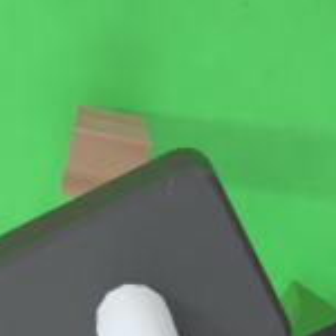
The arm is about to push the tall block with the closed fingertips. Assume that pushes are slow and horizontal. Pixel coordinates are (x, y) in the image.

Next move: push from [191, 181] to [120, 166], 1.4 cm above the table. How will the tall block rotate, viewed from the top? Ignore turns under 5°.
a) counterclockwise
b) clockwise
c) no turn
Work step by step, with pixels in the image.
In the image, it goes mostly left.
The center of mass is at [105, 152]. Projected to the push's height, it's at [105, 142].
The push's line passes below the center of mass.
Pushing left, below the center of mass, turns it clockwise.
Answer: b
